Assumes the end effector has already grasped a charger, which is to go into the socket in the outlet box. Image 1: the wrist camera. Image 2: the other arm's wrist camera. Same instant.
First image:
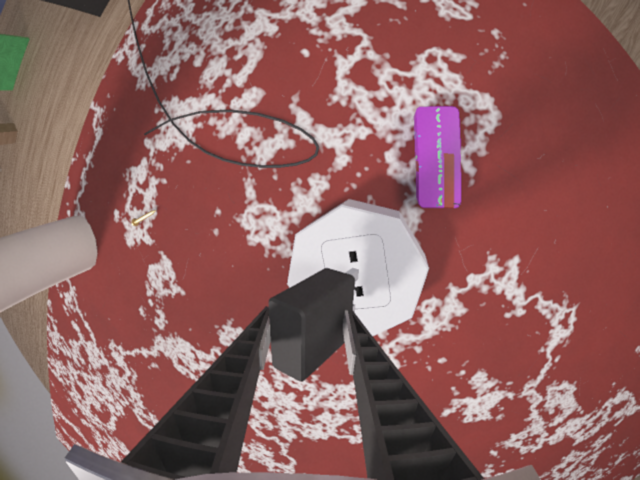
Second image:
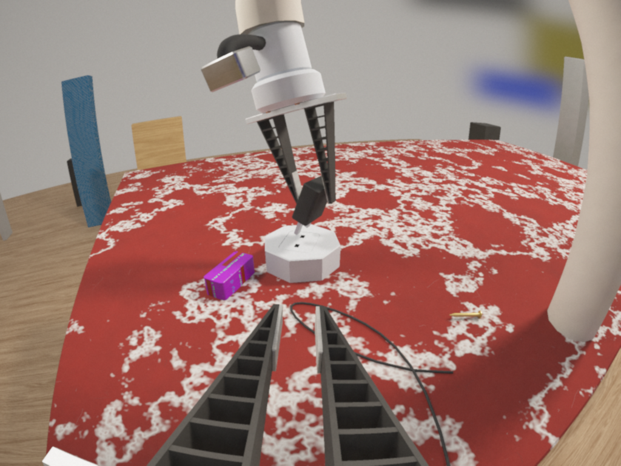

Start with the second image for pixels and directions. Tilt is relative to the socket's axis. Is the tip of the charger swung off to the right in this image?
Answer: No.
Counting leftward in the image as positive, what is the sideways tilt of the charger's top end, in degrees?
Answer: -18.3°
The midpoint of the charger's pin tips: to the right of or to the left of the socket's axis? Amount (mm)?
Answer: right, 2.5 mm
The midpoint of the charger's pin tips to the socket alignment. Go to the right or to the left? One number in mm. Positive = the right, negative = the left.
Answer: -2.5
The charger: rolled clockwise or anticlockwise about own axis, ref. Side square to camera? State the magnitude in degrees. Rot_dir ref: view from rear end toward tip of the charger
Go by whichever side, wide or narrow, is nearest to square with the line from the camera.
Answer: clockwise, 20.4 degrees
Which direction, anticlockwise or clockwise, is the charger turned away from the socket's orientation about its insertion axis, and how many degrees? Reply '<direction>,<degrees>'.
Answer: clockwise,14.8
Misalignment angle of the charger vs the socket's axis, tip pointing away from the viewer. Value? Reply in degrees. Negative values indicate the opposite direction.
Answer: +8.7
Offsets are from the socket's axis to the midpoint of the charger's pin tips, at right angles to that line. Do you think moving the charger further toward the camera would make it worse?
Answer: No
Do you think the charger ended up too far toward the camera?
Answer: No
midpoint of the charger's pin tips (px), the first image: (354, 291)
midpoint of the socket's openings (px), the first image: (356, 274)
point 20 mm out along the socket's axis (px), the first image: (351, 288)
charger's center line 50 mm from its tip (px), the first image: (299, 332)
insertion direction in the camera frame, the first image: [0.24, -0.25, 0.94]
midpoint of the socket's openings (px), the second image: (299, 240)
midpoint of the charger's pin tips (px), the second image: (301, 229)
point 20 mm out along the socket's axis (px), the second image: (299, 224)
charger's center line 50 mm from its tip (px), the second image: (316, 191)
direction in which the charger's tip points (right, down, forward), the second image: [-0.32, 0.78, 0.54]
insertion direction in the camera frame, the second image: [0.00, 0.89, 0.45]
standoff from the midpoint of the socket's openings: 10.7 mm
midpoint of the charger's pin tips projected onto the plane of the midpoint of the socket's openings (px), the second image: (302, 238)
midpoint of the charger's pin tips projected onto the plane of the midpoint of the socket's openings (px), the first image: (356, 283)
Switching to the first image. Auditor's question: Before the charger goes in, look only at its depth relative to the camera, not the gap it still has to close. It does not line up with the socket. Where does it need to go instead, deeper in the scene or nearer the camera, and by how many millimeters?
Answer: Nearer the camera, 5.6 mm
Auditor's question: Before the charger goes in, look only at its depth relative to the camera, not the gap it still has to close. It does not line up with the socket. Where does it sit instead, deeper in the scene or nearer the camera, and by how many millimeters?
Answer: Deeper in the scene, 5.6 mm
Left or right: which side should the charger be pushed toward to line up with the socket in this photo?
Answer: left
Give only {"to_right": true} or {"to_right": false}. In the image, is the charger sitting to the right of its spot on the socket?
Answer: {"to_right": true}
